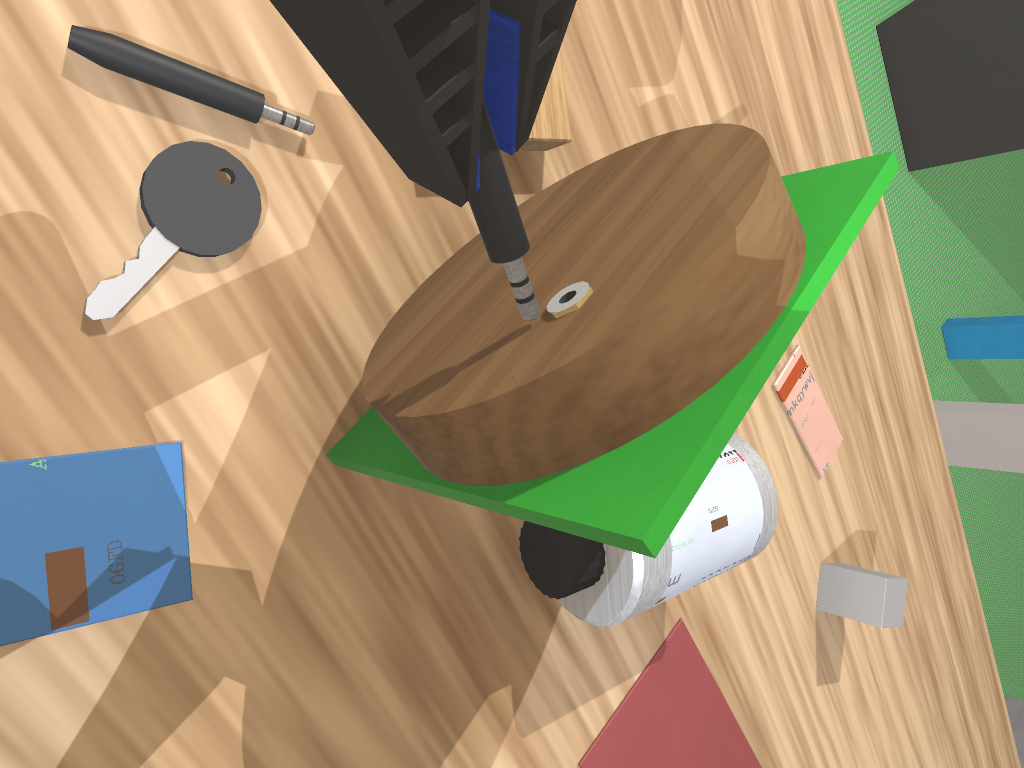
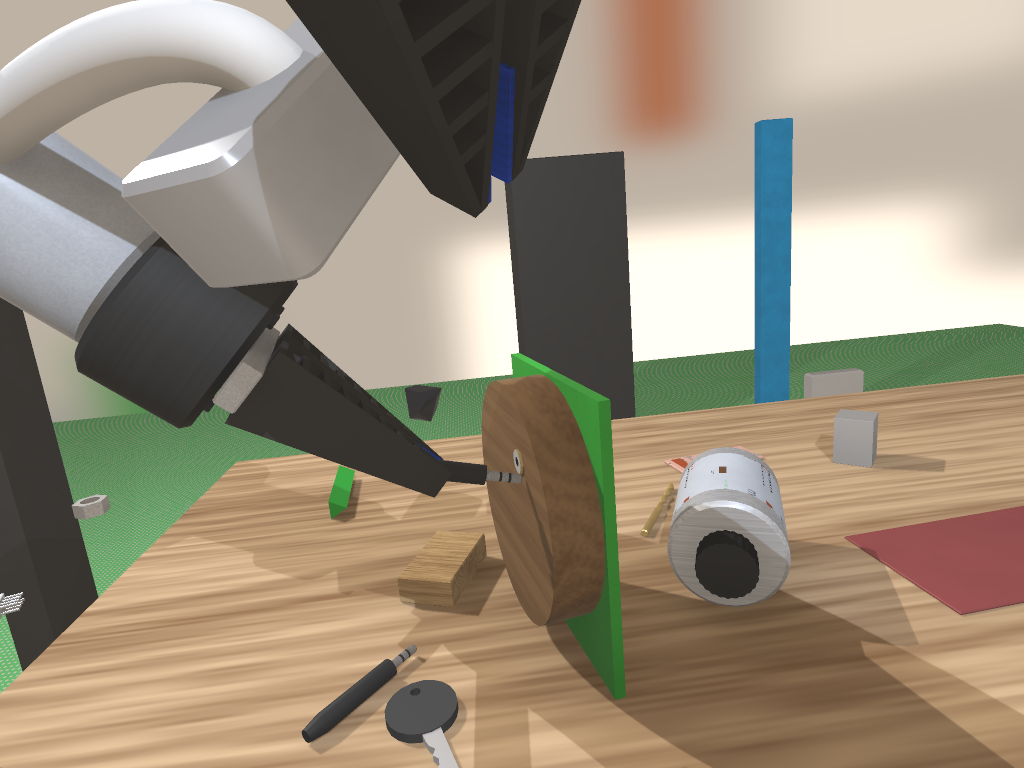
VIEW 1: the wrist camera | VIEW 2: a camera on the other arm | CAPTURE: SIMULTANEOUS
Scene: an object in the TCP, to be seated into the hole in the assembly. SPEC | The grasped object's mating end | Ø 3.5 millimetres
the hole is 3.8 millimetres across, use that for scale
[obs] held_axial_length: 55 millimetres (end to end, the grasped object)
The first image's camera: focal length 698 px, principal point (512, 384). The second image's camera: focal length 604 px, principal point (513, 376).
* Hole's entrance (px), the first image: (567, 297)
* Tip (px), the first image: (531, 316)
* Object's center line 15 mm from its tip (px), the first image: (507, 246)
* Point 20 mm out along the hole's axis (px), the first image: (509, 206)
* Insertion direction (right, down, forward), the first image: [0.53, 0.73, 0.44]
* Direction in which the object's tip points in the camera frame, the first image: [0.29, 0.75, 0.59]
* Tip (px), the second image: (521, 478)
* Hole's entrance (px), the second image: (517, 461)
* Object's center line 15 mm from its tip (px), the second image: (482, 474)
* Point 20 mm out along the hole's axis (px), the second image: (465, 471)
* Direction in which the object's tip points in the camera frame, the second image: [0.97, 0.14, 0.22]
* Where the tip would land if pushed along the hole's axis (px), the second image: (522, 478)
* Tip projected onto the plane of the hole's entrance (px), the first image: (533, 318)
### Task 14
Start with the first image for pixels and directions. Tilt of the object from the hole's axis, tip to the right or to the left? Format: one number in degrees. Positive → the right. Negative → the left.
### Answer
-13
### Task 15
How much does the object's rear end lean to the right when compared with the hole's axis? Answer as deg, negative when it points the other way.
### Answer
13
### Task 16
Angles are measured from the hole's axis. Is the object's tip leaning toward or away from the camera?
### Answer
It's leaning away from the camera.
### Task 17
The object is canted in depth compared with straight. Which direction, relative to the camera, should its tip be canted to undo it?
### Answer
Toward the camera
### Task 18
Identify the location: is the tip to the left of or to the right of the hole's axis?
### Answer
Left
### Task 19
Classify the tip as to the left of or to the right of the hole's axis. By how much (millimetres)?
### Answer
8 mm left
